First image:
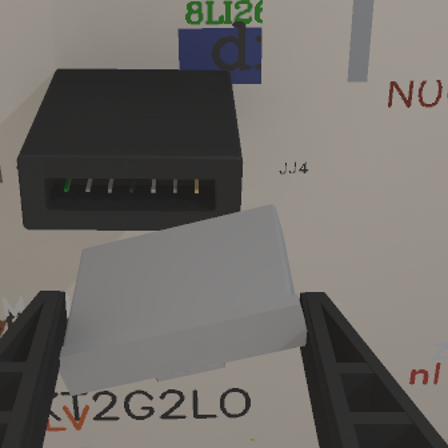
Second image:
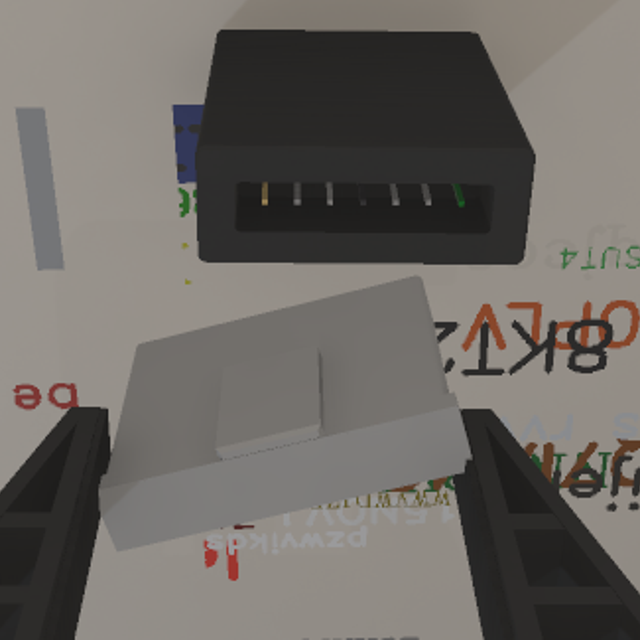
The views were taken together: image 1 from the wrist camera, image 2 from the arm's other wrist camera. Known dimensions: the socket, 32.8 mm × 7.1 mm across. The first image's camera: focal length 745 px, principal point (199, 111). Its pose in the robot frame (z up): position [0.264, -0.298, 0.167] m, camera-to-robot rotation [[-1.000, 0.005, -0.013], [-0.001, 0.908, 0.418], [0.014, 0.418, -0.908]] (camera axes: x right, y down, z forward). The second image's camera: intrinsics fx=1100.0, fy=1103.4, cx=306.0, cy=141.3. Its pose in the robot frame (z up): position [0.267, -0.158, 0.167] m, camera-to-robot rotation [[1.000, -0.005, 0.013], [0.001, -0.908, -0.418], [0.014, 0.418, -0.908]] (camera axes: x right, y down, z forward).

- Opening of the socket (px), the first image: (130, 195)
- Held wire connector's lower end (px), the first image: (182, 241)
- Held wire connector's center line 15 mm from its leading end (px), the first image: (181, 304)
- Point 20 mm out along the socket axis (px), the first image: (122, 257)
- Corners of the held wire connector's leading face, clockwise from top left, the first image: (81, 248), (274, 202), (283, 235), (94, 279)
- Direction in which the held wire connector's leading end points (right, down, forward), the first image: [-0.02, -0.45, 0.89]
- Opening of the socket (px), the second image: (363, 208)
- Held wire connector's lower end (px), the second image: (284, 334)
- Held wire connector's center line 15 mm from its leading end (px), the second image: (283, 417)
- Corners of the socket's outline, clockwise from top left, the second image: (233, 182), (495, 184), (490, 233), (234, 231)
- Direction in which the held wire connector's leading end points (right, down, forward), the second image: [-0.01, -0.38, 0.92]
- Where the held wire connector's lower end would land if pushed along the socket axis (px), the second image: (285, 236)
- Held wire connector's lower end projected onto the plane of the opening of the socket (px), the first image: (183, 176)
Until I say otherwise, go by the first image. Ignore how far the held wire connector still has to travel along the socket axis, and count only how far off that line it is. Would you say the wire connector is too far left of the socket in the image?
No
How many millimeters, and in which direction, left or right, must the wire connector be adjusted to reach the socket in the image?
9.6 mm, left
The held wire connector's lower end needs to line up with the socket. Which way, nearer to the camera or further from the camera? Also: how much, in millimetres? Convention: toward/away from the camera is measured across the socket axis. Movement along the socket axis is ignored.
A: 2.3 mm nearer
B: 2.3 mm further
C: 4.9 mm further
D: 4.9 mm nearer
C
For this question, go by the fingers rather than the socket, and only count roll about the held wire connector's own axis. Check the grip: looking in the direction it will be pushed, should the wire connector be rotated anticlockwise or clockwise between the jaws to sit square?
It should be rotated clockwise between the jaws.
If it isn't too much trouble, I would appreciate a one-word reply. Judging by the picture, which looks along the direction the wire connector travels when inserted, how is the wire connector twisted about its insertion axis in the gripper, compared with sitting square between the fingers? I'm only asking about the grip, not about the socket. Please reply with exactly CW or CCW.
CCW
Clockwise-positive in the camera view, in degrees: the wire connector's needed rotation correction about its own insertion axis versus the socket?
16°
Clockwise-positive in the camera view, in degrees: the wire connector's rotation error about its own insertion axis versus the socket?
-16°
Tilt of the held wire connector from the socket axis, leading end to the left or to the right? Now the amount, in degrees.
0°
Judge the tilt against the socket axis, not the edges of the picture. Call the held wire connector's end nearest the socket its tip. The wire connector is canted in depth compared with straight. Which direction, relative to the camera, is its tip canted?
Toward the camera
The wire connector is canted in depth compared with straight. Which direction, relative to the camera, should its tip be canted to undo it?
Away from the camera
